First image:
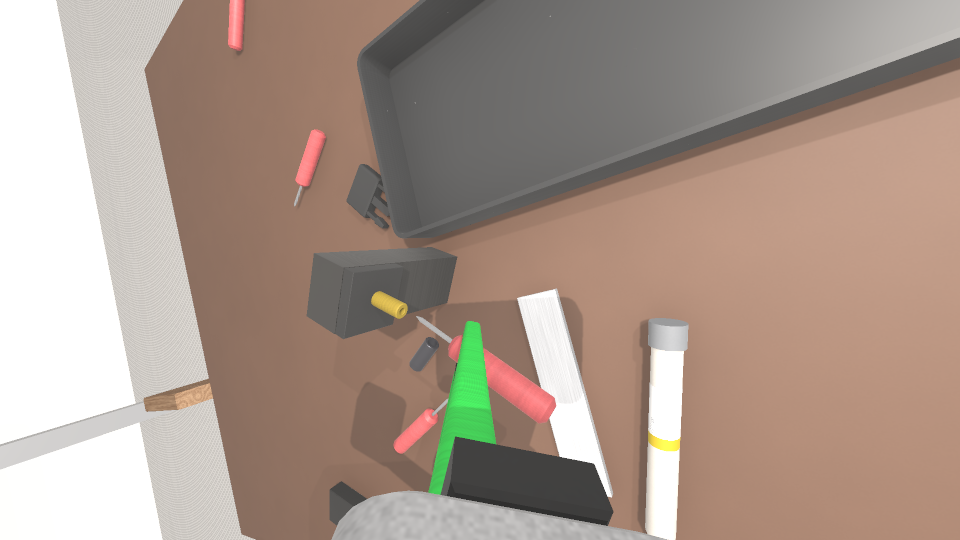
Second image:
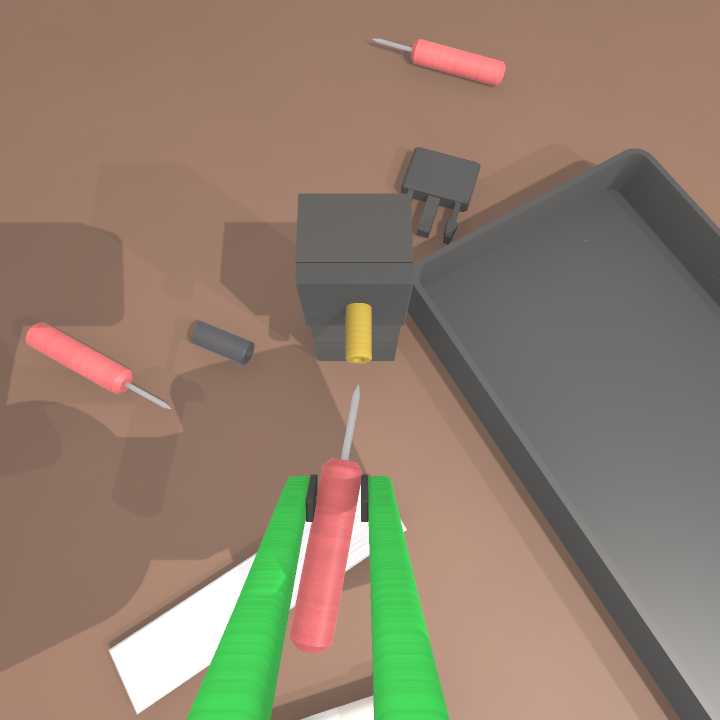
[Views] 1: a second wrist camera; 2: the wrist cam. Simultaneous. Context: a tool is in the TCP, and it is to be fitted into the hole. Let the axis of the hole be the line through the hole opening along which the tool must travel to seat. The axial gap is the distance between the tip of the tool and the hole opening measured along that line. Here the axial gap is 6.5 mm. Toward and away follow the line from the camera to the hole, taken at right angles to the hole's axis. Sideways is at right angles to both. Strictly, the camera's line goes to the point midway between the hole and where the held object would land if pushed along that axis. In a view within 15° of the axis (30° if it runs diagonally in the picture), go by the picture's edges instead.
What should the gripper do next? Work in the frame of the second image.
Swing the tool's rear end 10.3° right and 3.1° closer to the camera, pivoting on its tip. Move the tool 2.1 mm closer to the camera. Then push it straight in.
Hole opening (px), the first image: [402, 311]
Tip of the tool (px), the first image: [416, 316]
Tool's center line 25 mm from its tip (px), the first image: [460, 348]
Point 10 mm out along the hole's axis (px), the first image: [419, 320]
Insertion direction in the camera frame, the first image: [-0.82, -0.32, 0.48]
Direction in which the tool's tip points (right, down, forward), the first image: [-0.79, -0.47, 0.38]
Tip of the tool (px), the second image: [358, 384]
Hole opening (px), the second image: [358, 360]
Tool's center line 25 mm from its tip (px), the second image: [341, 475]
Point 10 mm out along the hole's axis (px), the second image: [358, 395]
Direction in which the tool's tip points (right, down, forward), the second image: [0.18, -0.95, 0.26]
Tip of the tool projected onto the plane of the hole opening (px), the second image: [358, 362]
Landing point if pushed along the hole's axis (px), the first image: [405, 310]
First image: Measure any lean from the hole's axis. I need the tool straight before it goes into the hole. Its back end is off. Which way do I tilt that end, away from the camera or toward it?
Toward the camera.
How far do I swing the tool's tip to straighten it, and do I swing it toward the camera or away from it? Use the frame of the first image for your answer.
7.7°, away from the camera
